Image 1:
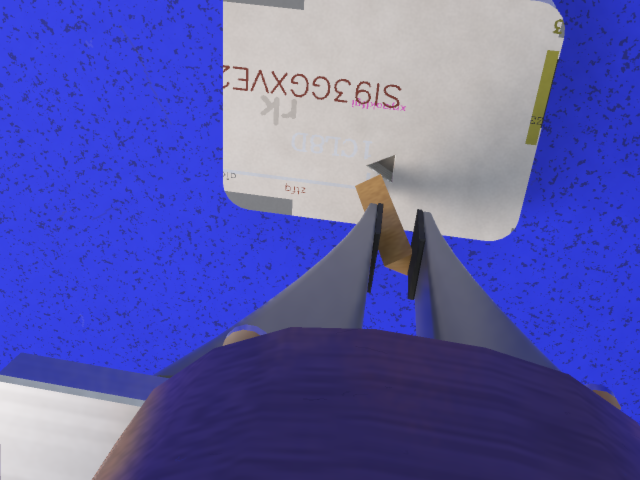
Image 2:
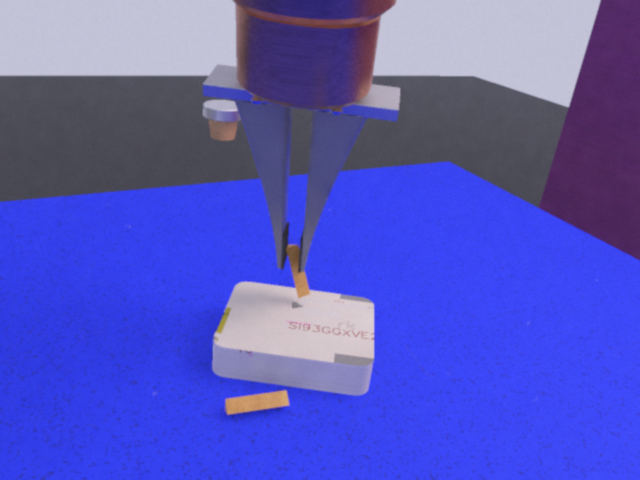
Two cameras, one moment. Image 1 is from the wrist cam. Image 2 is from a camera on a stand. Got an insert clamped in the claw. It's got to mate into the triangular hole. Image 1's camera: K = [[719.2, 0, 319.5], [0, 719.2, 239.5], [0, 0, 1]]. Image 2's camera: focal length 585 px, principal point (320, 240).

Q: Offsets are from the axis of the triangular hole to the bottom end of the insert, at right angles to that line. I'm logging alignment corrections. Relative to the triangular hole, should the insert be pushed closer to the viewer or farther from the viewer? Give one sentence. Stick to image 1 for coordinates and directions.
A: It should be pushed closer to the viewer.
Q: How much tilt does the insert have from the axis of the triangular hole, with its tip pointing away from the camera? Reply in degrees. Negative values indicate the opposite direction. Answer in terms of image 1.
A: -12
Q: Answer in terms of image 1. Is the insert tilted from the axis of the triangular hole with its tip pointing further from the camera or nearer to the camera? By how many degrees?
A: Nearer, 12°
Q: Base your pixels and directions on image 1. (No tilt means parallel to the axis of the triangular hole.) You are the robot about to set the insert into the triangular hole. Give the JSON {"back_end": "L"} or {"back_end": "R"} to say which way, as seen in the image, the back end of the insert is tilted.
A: {"back_end": "R"}
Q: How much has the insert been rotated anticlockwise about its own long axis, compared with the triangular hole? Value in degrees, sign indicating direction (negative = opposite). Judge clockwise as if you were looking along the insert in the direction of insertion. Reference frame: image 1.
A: -2
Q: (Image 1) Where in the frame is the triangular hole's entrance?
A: (384, 167)
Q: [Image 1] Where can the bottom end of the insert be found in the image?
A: (370, 185)
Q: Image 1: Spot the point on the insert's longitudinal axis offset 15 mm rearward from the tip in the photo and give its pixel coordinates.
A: (385, 223)
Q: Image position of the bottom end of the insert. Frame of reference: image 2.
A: (303, 295)
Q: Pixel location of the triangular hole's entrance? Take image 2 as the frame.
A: (296, 305)
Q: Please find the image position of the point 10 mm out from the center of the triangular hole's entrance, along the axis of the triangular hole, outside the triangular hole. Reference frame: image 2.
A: (297, 290)
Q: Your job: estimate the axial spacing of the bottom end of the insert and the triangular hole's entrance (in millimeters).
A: 5 mm
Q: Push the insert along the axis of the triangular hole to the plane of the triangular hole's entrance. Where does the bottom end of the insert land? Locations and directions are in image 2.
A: (302, 303)
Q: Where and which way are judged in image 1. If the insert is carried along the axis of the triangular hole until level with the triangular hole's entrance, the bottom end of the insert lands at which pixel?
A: (372, 176)
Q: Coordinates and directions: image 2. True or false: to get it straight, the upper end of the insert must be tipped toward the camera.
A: True
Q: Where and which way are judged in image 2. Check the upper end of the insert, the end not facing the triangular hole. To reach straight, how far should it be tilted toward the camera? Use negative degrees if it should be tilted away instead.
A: 14°
